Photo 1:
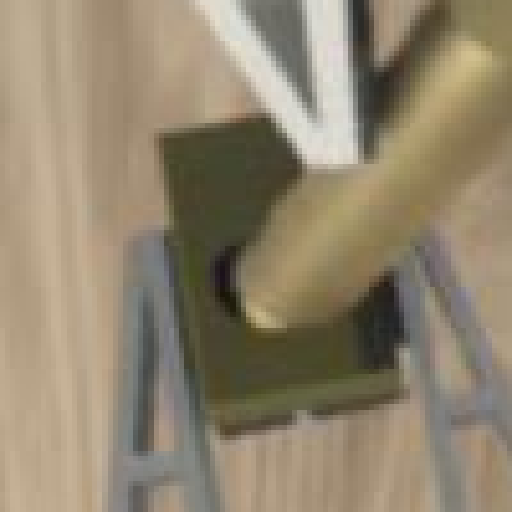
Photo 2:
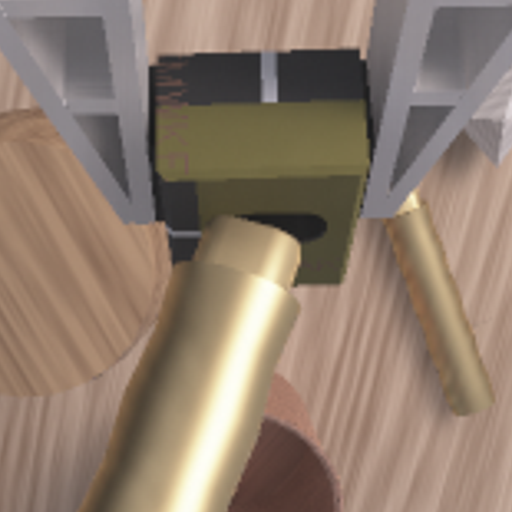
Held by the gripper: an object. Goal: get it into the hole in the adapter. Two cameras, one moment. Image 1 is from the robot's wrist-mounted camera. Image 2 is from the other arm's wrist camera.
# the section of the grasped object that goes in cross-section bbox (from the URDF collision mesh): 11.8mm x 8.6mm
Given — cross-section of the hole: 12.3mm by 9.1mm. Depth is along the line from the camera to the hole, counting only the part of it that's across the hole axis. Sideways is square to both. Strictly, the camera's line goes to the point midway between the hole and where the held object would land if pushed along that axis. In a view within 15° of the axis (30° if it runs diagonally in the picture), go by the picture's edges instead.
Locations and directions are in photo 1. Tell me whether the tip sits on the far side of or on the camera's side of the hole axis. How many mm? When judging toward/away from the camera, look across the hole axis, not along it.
3.5 mm to the camera's side
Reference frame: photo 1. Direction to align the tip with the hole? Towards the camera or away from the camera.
away
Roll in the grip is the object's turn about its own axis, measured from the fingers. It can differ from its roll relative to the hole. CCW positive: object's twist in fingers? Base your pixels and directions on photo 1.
+14.4°
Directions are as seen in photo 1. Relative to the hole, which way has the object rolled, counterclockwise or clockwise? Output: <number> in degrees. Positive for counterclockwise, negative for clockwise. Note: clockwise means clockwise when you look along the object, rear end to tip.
4.1
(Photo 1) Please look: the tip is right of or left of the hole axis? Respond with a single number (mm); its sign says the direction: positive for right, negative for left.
1.7
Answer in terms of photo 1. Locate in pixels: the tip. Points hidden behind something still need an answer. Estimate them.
(288, 290)
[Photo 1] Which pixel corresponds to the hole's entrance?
(265, 275)
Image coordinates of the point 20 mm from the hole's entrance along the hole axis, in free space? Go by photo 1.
(242, 227)
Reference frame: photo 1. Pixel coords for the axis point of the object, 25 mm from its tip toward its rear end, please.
(347, 221)
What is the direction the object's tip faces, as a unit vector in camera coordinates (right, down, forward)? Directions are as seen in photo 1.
[-0.30, 0.33, 0.89]
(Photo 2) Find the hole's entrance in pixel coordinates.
(274, 229)
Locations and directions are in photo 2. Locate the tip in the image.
(255, 237)
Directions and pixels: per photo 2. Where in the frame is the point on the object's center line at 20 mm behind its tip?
(199, 389)
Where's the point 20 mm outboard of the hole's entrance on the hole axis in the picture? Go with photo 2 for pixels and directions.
(282, 387)
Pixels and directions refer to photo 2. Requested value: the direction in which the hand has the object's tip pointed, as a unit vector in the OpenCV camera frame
[0.33, -0.86, 0.39]
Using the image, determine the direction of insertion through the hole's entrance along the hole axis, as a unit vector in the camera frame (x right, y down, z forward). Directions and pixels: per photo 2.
[-0.02, -0.92, 0.40]
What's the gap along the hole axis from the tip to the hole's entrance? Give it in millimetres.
2.3 mm
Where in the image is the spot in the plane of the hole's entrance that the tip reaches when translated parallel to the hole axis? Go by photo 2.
(254, 219)
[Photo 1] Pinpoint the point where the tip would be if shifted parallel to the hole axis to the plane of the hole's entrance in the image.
(290, 295)
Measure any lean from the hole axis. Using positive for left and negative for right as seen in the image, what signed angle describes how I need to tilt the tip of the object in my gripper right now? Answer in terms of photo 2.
20.5°
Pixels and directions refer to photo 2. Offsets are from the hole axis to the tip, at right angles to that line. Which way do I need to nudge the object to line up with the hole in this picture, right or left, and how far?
Right, 2.4 mm
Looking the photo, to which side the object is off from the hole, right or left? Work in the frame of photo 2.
Left
